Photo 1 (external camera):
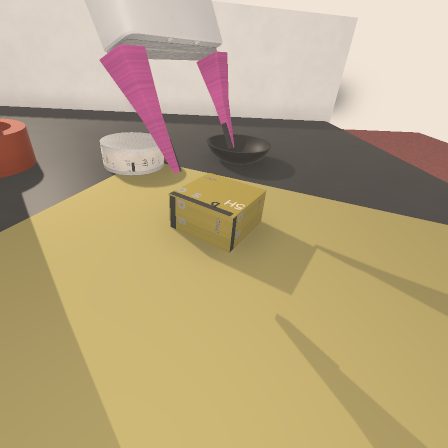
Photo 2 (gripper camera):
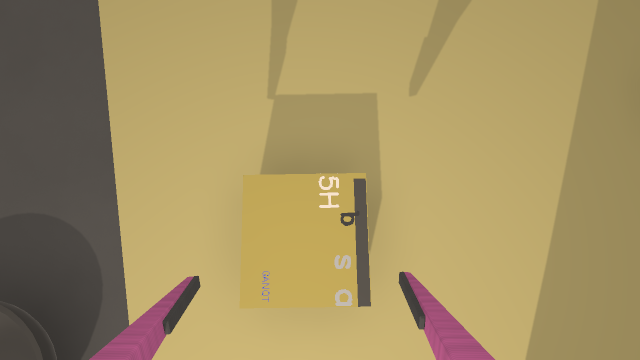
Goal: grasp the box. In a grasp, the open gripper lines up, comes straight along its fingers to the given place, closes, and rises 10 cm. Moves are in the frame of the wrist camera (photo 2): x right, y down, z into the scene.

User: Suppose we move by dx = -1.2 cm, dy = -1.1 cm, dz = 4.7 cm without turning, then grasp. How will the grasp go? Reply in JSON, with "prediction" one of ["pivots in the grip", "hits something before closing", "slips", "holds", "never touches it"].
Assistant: {"prediction": "hits something before closing"}

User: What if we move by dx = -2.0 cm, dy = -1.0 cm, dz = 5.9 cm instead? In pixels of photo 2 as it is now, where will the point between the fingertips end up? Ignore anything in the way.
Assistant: (273, 230)

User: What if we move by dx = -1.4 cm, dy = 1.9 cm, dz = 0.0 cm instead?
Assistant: (266, 323)

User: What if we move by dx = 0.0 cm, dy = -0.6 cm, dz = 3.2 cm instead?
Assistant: (303, 247)

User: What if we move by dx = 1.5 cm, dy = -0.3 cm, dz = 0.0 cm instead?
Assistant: (335, 270)

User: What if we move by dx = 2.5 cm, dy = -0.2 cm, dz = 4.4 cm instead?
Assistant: (348, 248)

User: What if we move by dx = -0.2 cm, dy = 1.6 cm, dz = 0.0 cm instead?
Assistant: (295, 315)

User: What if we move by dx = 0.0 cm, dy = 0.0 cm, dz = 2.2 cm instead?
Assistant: (302, 263)
